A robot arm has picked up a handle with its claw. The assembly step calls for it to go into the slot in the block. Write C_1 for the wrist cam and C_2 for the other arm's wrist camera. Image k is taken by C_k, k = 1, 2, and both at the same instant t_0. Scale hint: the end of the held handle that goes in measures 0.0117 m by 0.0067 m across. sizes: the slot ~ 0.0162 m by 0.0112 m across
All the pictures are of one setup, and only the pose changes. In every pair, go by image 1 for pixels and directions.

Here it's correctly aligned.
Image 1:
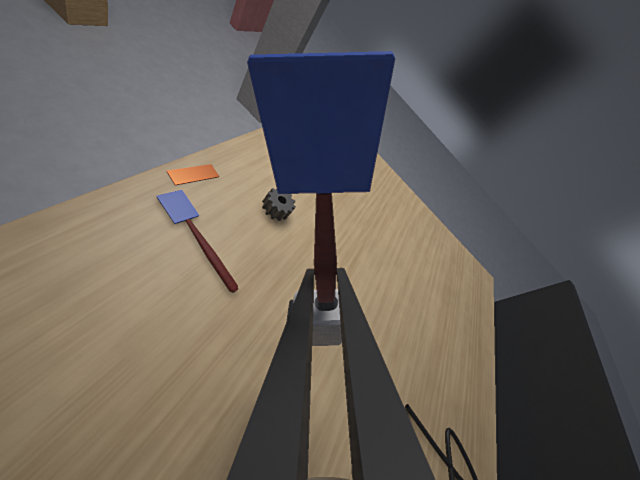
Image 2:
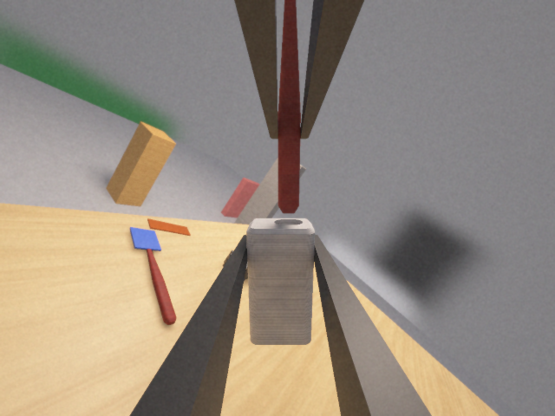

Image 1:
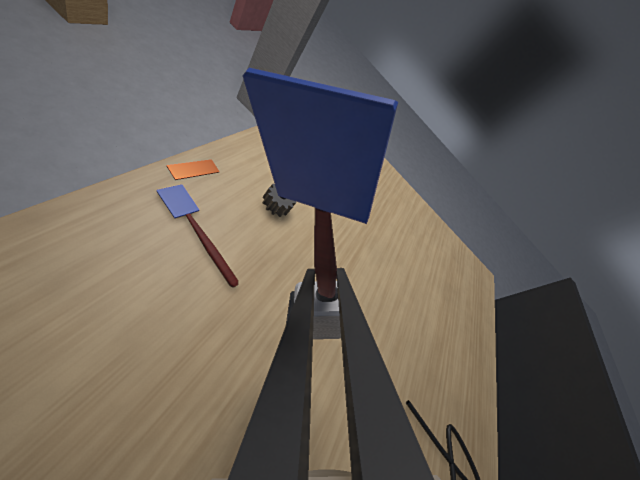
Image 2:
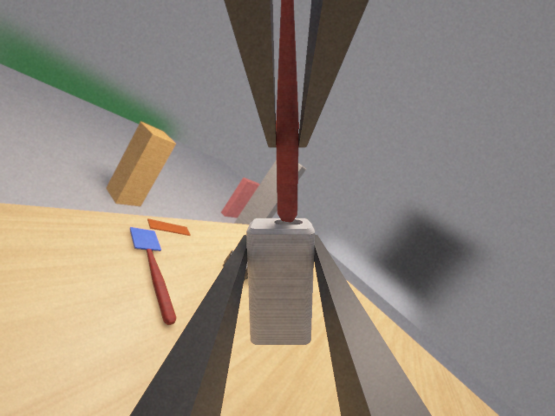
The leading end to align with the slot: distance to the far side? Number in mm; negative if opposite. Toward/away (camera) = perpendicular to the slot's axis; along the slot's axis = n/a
0.0

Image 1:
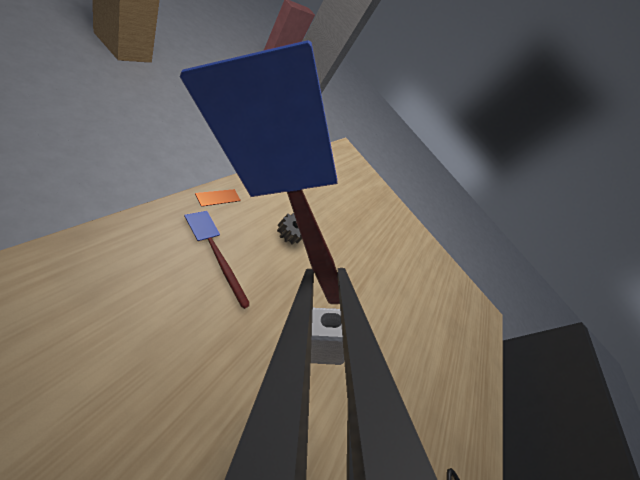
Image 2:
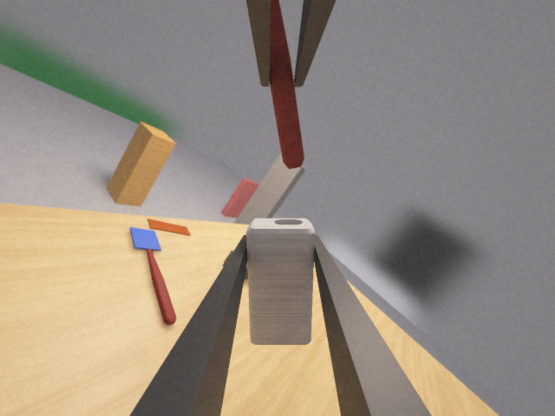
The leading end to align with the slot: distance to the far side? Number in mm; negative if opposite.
-0.8

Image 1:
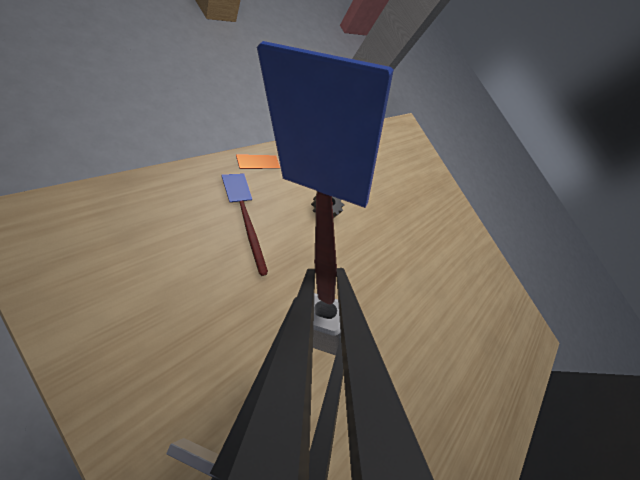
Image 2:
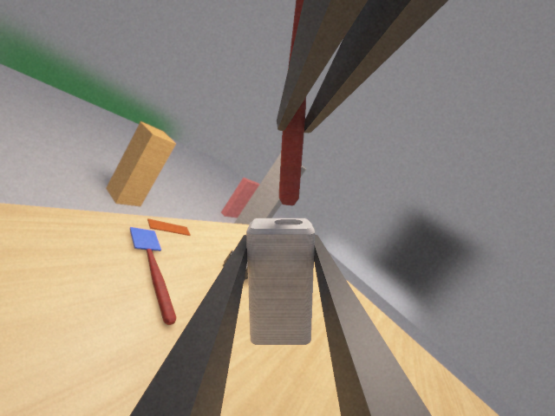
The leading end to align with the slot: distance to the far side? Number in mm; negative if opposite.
-3.3

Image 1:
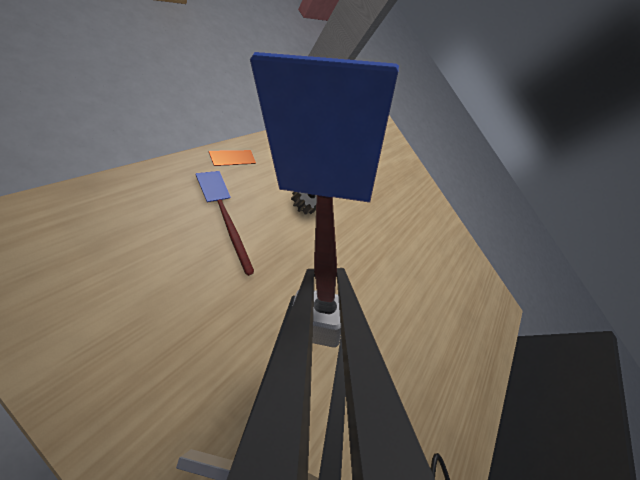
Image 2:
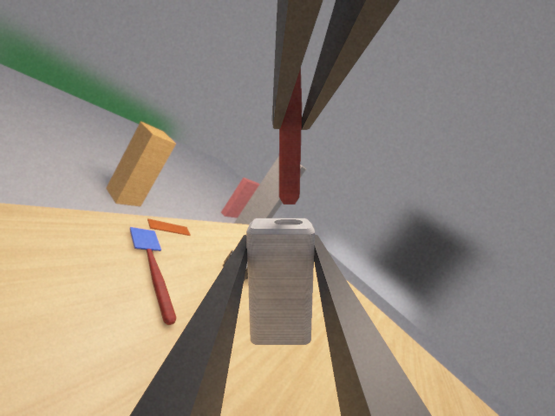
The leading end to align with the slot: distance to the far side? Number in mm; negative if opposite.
-1.4
